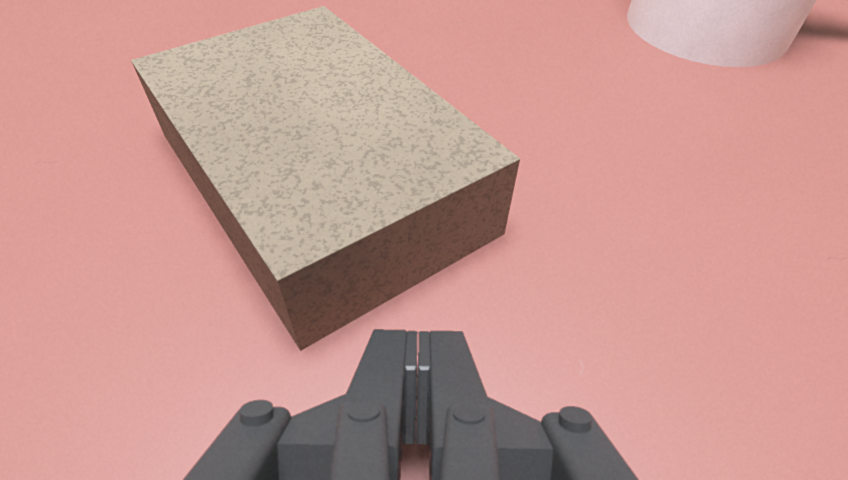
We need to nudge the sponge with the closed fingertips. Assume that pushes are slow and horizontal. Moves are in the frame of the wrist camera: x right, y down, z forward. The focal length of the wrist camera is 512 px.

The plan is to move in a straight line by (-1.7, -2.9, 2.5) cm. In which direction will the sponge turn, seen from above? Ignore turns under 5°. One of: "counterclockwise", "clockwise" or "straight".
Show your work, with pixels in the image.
The push goes from (417, 364) to (354, 234).
In the image, it goes mostly up.
The center of mass is at (314, 145). Projected to the push's height, it's at (316, 156).
The push's line passes through the center of mass.
Pushing up, through the center of mass, slides it with almost no turn.
Answer: straight

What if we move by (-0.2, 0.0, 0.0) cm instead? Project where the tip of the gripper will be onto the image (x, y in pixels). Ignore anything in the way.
(409, 364)

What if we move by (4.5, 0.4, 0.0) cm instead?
(624, 382)

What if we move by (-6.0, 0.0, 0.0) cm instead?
(140, 364)

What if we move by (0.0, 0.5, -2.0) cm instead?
(416, 419)
